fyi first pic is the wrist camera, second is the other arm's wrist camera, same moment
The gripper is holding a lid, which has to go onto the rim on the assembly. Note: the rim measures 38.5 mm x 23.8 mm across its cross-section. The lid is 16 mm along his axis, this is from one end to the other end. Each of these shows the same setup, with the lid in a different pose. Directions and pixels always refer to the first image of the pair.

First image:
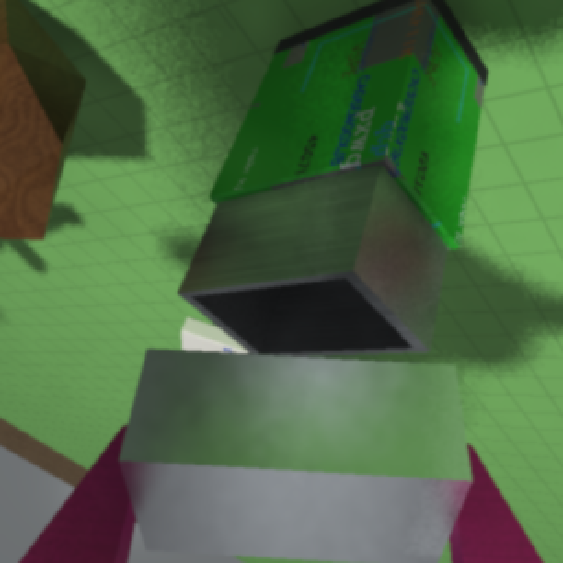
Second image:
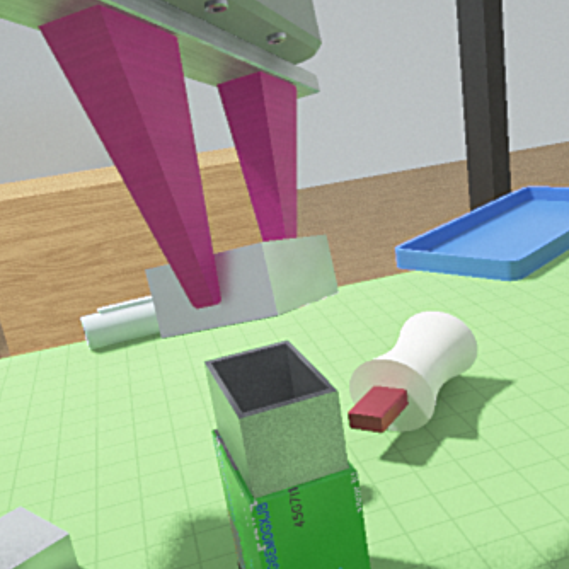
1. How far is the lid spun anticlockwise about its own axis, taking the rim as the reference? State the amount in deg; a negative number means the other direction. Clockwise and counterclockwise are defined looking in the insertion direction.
-36

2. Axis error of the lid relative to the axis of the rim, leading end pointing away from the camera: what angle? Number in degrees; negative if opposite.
11

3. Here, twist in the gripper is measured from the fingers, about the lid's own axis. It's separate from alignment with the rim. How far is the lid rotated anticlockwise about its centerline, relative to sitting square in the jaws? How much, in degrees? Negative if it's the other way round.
0

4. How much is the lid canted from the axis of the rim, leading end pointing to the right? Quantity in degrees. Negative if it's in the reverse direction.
-12

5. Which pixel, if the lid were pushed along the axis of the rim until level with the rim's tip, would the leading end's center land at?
(321, 324)

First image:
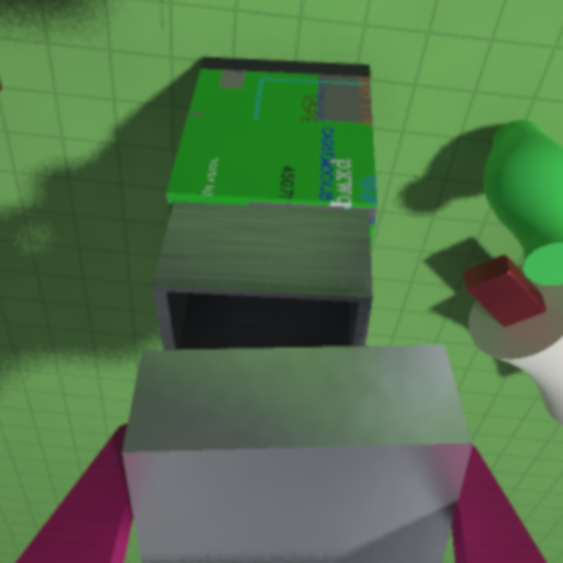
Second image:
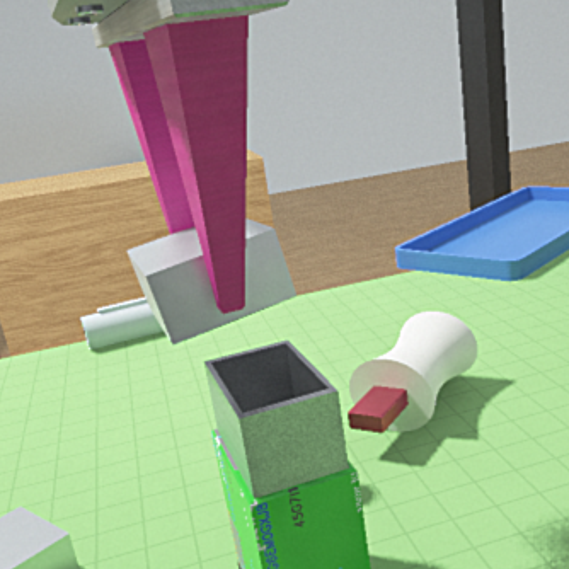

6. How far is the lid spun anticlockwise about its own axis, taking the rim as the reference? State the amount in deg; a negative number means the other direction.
0

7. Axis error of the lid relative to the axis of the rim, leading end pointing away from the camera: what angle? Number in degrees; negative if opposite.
9

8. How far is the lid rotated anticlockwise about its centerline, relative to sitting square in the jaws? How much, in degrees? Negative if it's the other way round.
0

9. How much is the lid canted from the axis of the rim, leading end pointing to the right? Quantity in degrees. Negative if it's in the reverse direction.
-5

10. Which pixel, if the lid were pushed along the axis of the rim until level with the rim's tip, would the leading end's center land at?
(298, 308)

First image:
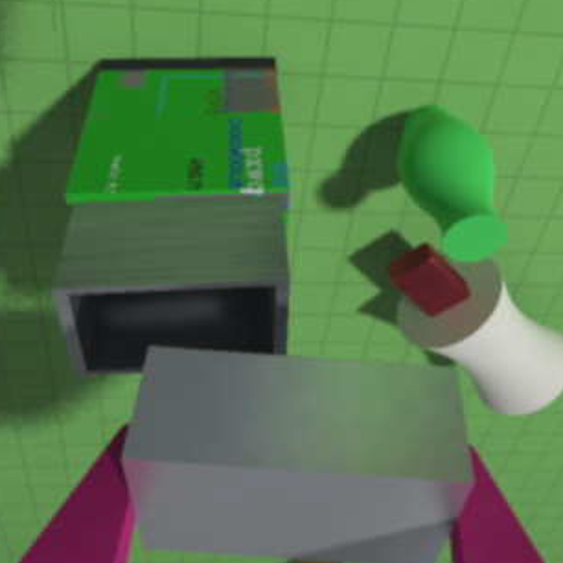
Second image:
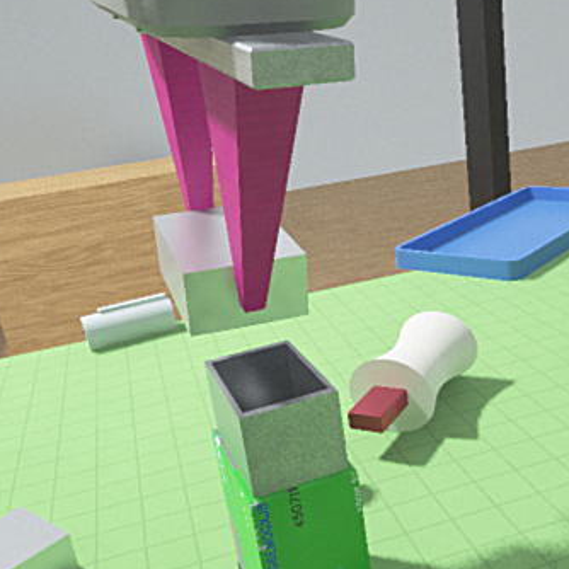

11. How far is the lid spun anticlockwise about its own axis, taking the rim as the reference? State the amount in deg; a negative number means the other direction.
-1

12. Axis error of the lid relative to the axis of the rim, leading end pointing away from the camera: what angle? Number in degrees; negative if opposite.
-3

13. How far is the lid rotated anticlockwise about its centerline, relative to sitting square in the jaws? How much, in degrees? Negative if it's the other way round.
-1

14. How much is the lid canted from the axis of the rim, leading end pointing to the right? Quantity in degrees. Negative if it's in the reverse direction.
8

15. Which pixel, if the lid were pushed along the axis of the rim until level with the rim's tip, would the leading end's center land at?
(289, 318)

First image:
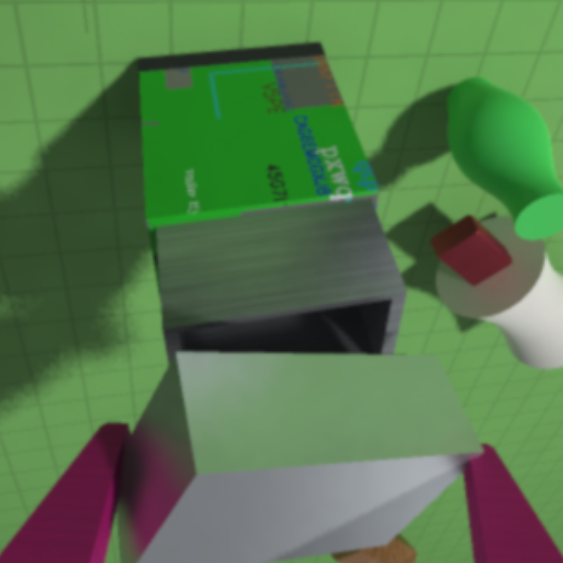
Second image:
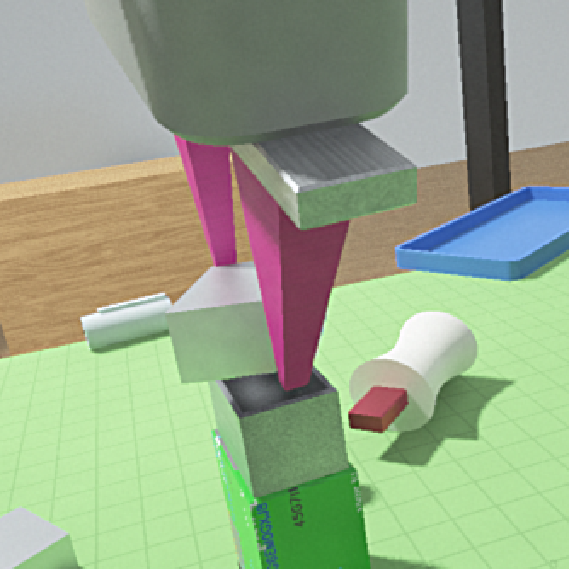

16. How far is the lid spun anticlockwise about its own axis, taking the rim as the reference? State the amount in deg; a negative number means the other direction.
-24

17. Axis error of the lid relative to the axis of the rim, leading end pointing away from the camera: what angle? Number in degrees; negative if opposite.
0

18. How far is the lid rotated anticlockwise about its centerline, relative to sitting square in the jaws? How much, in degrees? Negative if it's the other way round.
-24

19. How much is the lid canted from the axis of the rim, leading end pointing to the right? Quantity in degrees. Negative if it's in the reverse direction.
-5

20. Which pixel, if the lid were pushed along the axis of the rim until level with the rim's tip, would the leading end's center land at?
(269, 354)

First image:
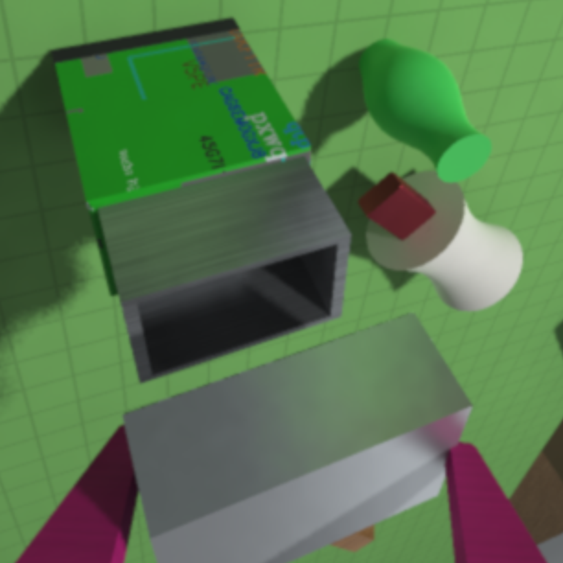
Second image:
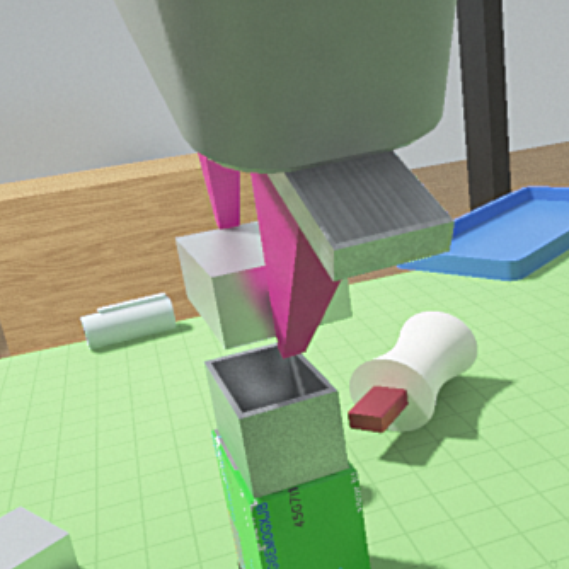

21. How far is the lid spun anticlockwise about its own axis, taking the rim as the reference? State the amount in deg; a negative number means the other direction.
0

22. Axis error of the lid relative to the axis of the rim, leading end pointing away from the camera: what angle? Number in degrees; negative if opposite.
0

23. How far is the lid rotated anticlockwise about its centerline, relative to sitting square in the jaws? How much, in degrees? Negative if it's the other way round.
0

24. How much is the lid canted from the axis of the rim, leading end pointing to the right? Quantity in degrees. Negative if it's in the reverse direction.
-1

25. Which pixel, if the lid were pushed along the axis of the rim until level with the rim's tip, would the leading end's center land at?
(241, 318)

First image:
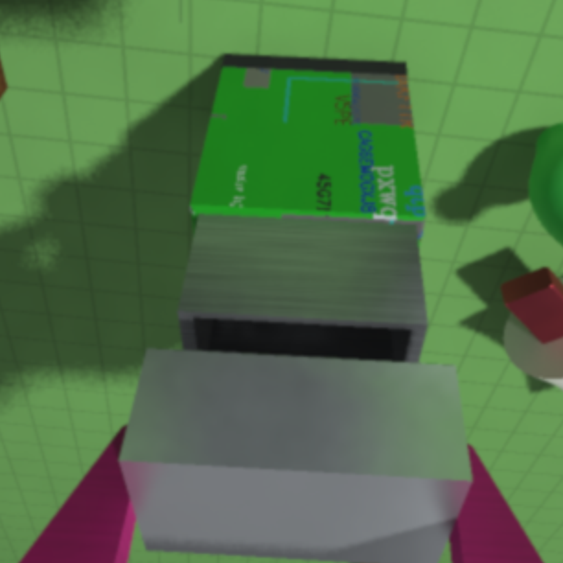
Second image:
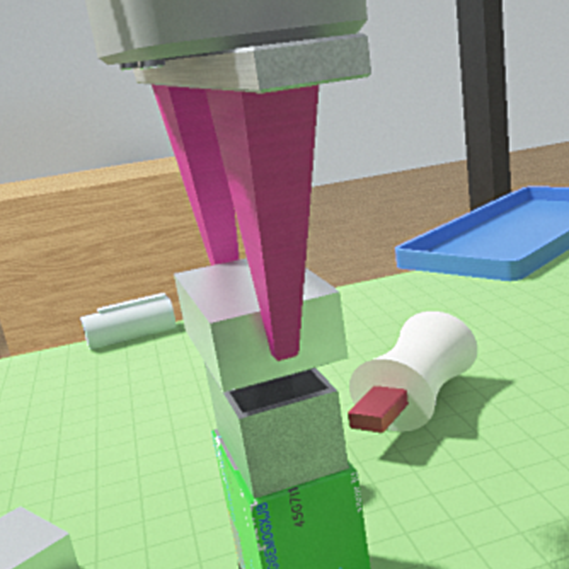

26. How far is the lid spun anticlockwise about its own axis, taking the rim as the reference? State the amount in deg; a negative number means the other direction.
0

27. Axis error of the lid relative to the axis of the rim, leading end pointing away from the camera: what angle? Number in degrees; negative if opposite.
0

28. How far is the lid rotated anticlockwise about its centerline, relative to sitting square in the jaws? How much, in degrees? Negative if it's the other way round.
0

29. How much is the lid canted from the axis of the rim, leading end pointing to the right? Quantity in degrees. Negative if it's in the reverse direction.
0

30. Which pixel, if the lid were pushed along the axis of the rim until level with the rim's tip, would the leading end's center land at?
(300, 361)
